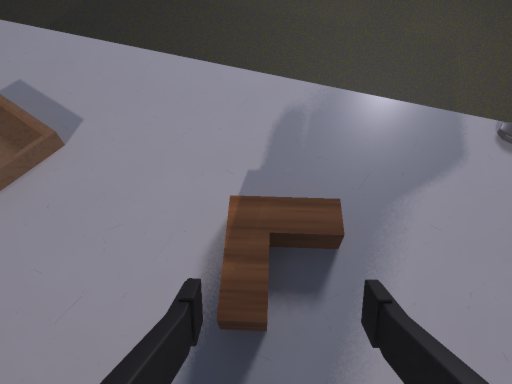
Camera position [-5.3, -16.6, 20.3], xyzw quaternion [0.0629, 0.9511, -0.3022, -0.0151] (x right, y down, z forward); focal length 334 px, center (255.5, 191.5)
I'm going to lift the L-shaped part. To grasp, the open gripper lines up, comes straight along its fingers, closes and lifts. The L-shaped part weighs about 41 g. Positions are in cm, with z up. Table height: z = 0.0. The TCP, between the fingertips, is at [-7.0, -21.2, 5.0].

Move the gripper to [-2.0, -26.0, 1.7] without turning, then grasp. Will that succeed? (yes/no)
no

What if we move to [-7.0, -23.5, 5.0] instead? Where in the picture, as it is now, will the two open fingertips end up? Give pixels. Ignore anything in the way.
[200, 253] and [347, 254]

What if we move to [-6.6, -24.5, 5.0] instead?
[192, 236] and [335, 237]

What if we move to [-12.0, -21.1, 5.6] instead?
[311, 283] and [474, 284]
